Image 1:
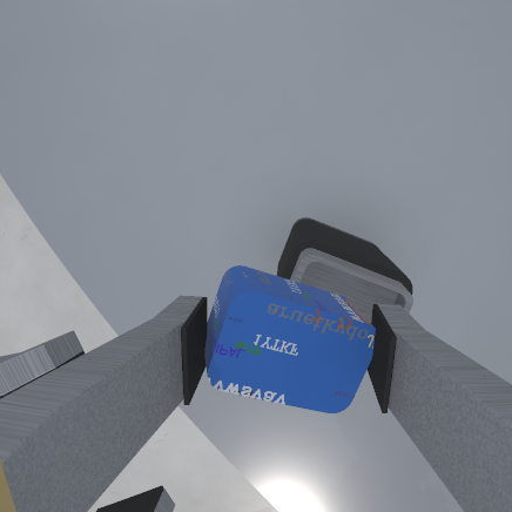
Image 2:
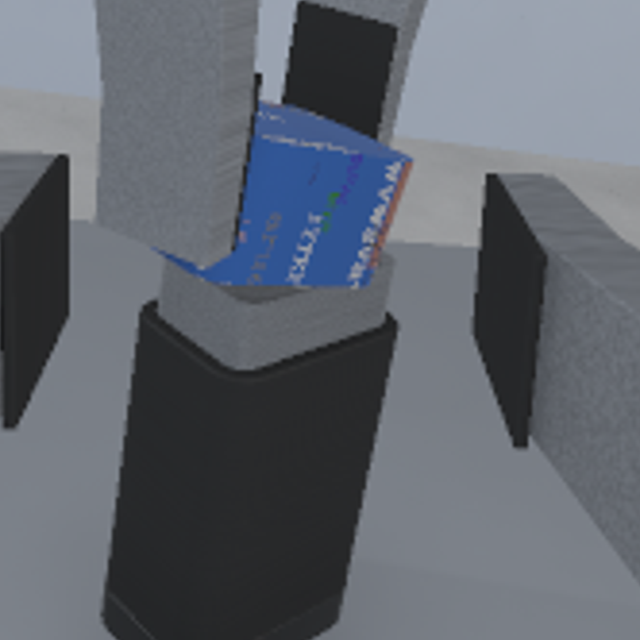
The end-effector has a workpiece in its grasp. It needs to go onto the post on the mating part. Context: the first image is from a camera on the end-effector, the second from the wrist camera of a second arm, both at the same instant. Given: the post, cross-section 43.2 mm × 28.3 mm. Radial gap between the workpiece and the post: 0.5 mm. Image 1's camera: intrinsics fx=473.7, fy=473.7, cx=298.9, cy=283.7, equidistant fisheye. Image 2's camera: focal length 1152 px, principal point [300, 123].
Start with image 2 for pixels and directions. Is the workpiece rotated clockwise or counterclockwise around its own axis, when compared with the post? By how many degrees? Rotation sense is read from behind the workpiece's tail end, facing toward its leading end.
Counterclockwise, 1°
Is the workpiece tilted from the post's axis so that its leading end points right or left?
Left
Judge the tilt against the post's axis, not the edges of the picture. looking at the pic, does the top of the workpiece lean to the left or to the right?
right
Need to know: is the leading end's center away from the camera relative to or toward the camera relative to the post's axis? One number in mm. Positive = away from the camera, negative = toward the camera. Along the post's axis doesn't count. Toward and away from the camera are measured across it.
-22
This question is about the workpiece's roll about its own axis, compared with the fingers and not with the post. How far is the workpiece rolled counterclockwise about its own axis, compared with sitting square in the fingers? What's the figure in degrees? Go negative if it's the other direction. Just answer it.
-19
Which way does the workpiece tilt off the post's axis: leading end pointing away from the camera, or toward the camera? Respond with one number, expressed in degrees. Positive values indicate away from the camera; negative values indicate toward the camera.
-10
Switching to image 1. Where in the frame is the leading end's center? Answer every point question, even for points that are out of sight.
[278, 324]
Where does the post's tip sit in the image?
[346, 310]
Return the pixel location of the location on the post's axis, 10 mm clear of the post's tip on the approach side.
[349, 318]
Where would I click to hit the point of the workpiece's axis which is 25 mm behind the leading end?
[295, 358]
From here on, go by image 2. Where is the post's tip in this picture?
[283, 254]
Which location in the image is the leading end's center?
[242, 250]
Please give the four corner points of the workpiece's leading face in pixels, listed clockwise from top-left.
[94, 210], [271, 224], [381, 288], [205, 285]
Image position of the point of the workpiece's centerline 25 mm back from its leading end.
[286, 122]
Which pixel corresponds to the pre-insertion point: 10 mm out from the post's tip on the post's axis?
[290, 209]
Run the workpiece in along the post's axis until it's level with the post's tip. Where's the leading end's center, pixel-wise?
[235, 298]
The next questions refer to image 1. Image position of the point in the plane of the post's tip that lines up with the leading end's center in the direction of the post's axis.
[279, 315]
